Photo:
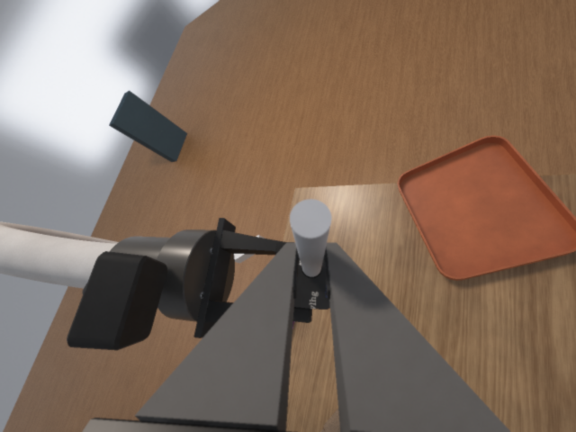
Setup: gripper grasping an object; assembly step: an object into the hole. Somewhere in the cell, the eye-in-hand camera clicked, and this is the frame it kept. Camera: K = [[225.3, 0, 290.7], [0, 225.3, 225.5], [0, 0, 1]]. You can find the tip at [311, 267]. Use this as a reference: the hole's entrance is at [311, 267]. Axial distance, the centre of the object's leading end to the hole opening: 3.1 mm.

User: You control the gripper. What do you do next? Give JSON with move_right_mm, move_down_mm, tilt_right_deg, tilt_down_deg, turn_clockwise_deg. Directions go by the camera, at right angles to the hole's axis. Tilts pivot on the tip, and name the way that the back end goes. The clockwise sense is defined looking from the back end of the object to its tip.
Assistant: {"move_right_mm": 0.0, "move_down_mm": -0.2, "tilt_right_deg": 0, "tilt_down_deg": 0, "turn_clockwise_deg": 0}

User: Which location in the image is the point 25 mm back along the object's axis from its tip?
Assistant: [311, 260]

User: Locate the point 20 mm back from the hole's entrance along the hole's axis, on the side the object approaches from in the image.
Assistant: [311, 262]

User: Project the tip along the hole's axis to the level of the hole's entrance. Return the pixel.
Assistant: [311, 267]

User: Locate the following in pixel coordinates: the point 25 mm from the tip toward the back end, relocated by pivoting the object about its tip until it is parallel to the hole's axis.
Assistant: [311, 260]

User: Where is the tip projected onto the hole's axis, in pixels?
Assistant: [311, 266]
